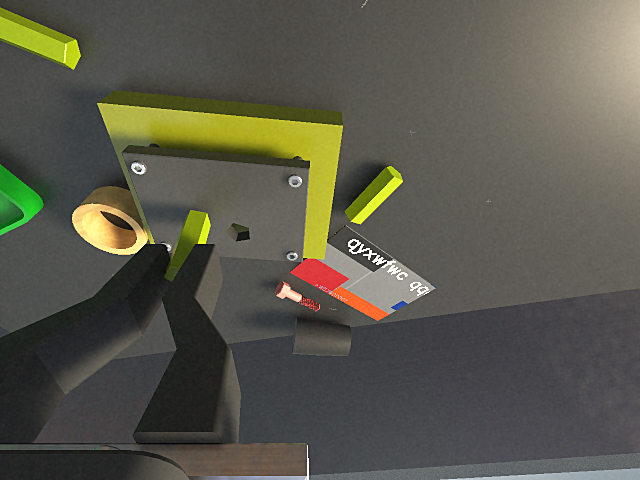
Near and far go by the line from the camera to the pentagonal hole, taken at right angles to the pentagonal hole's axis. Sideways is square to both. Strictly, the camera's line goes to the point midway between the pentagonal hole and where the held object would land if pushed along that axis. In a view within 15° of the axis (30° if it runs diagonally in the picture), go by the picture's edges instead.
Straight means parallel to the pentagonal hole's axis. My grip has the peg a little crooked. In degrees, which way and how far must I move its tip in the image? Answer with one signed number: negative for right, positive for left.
-5°
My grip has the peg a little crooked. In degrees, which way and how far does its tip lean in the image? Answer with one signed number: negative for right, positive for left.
5°
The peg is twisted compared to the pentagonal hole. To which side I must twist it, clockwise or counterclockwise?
Clockwise
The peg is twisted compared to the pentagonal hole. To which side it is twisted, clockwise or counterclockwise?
Counterclockwise
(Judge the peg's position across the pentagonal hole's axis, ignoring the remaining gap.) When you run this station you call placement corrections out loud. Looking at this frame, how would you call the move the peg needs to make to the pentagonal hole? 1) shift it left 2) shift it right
2
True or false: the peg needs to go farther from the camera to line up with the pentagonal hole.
True
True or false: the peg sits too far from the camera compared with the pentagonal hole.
False
